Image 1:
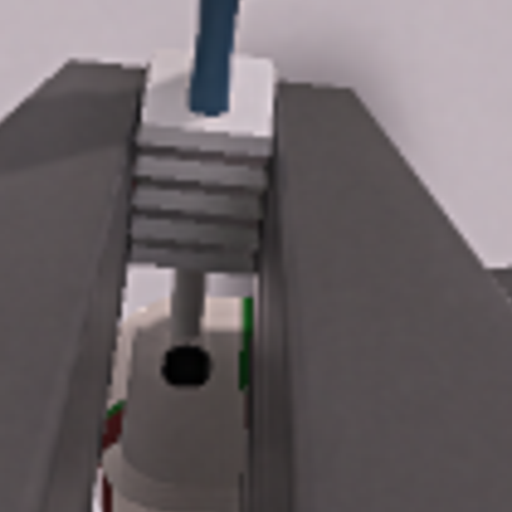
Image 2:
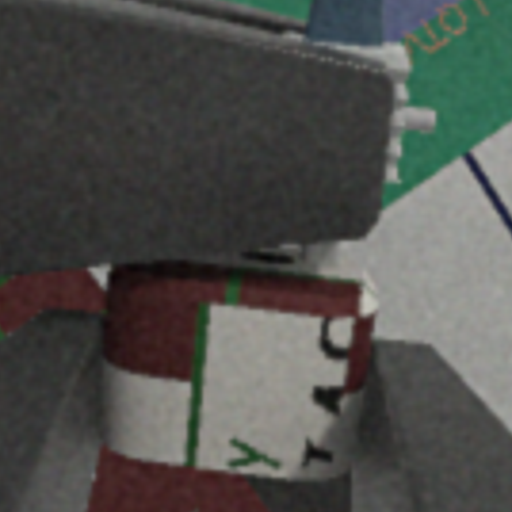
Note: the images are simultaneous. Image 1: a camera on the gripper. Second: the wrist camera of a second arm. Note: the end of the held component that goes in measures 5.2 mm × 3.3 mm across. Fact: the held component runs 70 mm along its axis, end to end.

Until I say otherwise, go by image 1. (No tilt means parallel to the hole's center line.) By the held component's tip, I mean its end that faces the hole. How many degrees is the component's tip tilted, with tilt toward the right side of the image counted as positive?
-3°

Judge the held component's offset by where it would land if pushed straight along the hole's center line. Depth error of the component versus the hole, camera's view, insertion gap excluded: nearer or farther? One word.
farther
